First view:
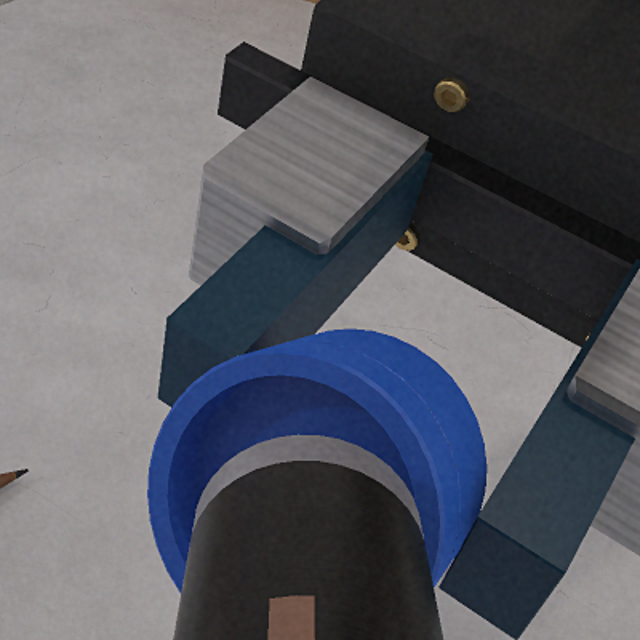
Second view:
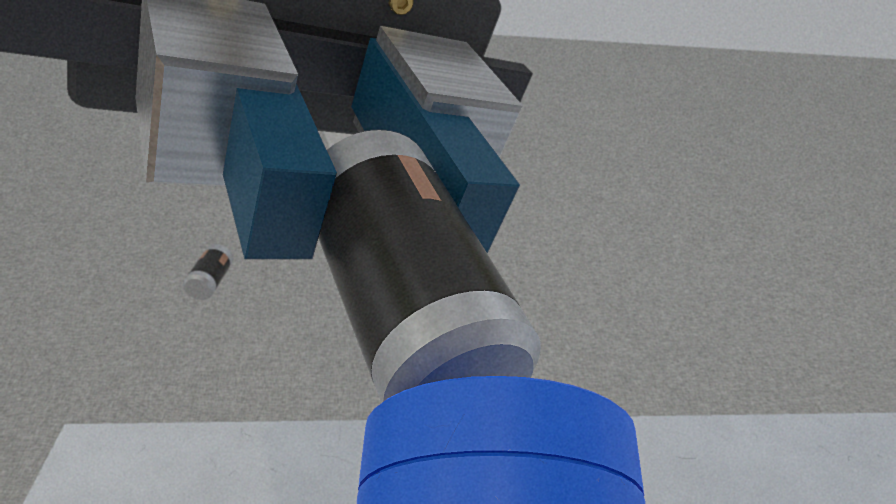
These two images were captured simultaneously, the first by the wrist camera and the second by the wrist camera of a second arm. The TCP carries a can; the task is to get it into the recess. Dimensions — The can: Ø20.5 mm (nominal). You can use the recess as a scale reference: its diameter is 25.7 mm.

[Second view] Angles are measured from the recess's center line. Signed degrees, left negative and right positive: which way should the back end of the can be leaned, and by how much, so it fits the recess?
+24°
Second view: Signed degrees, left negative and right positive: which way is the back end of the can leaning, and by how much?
-24°
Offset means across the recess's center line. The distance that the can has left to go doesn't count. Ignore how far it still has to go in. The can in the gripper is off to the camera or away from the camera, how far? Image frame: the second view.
To the camera, 1.6 mm.
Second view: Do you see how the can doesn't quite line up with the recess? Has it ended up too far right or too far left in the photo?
It's ended up too far left.
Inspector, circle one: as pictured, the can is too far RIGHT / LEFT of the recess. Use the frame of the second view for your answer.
Left
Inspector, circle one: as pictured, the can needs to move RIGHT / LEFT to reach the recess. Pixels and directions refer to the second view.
Right
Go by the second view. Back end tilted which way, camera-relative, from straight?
Away from the camera.
